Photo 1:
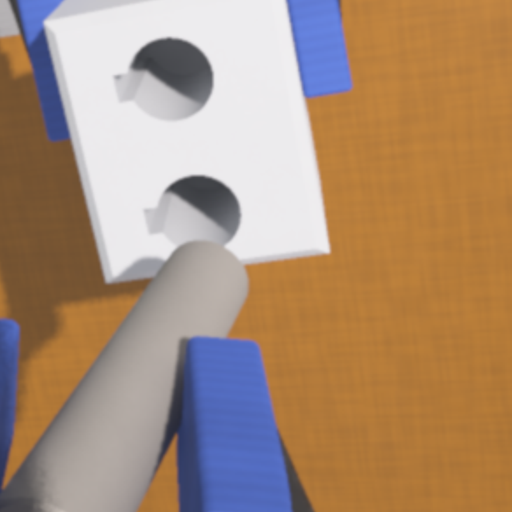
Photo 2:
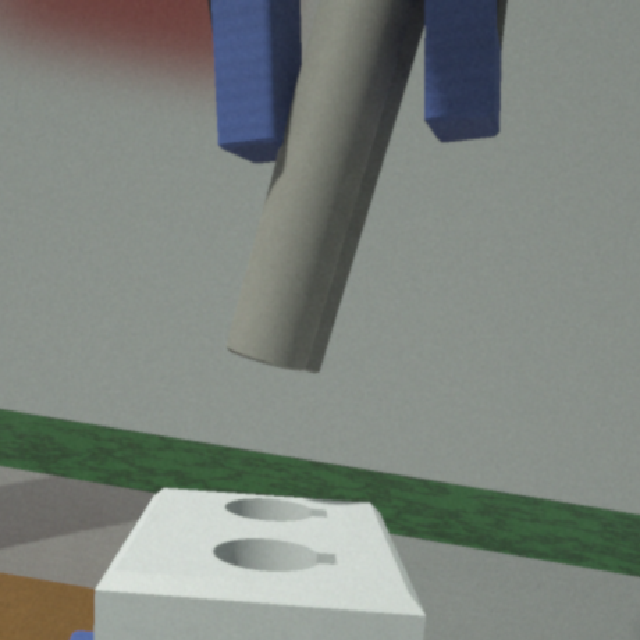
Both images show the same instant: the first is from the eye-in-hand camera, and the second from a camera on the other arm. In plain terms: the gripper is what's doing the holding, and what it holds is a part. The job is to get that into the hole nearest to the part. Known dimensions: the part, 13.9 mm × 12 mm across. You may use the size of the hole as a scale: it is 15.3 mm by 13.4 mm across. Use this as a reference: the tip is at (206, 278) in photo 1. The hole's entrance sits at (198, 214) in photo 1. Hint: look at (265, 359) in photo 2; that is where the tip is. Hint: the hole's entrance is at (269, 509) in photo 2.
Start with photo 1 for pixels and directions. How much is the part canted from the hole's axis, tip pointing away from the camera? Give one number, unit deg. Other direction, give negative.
-2.6
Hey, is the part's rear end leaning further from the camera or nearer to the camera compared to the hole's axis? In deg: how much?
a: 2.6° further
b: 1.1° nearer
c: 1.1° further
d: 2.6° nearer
a
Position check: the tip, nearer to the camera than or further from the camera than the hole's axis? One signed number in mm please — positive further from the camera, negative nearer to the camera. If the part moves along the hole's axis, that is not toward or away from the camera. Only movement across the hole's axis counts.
0.3
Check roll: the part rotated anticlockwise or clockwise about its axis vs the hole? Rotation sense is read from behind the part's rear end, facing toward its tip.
anticlockwise
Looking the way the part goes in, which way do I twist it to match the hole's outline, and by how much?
Clockwise, 11.8°
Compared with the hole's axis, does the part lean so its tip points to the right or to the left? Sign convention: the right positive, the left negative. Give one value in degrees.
11.8
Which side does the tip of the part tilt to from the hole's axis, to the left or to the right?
right
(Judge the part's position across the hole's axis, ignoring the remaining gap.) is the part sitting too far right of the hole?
yes
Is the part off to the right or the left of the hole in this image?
The right
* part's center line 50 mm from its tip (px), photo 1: (71, 500)
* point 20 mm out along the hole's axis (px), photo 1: (190, 267)
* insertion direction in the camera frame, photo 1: [0.17, -0.29, 0.94]
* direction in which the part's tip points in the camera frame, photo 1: [0.37, -0.30, 0.88]
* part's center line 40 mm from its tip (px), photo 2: (349, 64)
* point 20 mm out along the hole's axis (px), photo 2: (279, 374)
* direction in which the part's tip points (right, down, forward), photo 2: [-0.26, 0.93, 0.27]
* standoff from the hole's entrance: 21.9 mm
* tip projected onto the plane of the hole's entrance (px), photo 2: (254, 506)
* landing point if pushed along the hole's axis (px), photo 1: (213, 218)
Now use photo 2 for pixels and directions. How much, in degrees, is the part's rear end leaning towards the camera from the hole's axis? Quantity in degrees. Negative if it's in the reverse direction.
1.4
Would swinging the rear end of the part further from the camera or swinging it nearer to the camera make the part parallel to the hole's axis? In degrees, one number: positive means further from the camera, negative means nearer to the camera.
1.4
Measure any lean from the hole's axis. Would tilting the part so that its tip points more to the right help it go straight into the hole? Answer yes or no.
yes
